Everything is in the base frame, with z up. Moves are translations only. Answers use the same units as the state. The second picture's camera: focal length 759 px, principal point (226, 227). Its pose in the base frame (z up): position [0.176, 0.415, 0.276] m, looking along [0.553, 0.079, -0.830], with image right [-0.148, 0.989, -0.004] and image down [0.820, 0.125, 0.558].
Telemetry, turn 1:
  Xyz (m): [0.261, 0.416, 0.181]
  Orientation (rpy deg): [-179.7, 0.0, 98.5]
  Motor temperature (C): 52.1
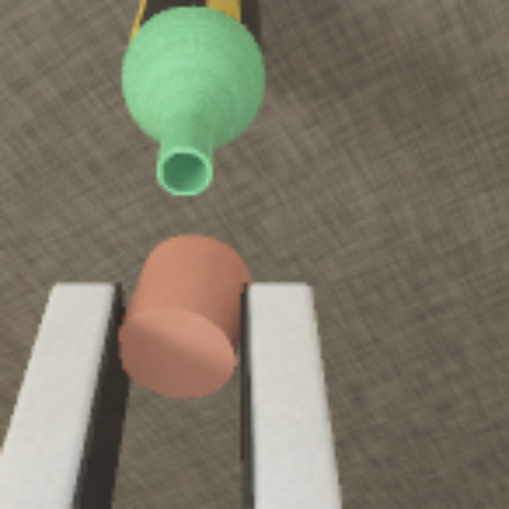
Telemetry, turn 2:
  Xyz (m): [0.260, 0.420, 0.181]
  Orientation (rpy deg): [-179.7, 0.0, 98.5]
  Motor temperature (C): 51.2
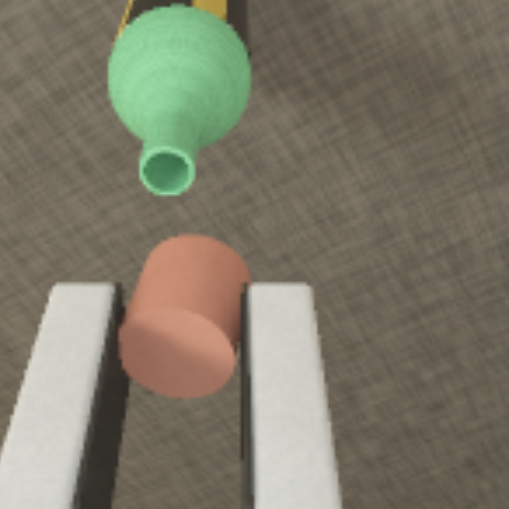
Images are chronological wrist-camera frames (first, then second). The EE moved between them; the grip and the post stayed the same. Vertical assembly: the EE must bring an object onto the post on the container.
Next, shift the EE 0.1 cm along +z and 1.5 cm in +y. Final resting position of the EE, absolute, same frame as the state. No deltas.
[0.260, 0.435, 0.182]
